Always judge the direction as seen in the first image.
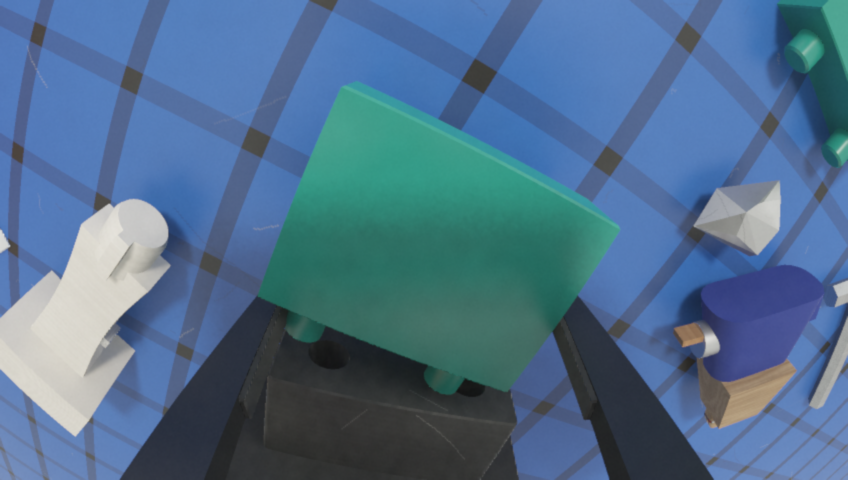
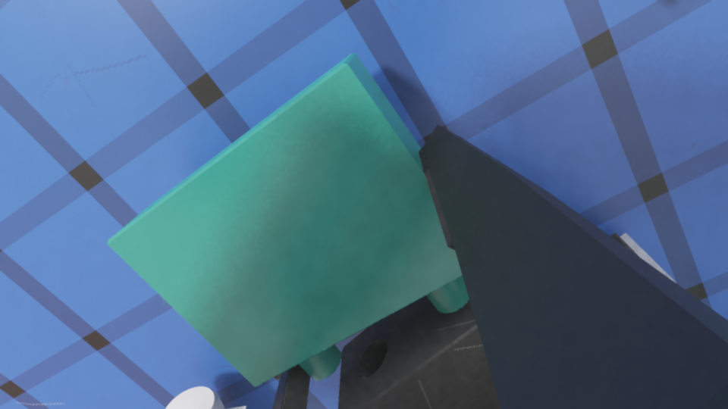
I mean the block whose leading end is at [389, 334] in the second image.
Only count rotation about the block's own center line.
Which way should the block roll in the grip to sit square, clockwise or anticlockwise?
Clockwise
